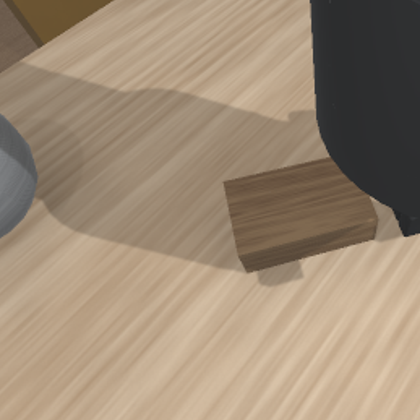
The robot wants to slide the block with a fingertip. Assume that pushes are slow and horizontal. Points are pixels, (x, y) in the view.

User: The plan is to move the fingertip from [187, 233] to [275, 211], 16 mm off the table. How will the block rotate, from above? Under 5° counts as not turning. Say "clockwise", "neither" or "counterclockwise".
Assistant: neither
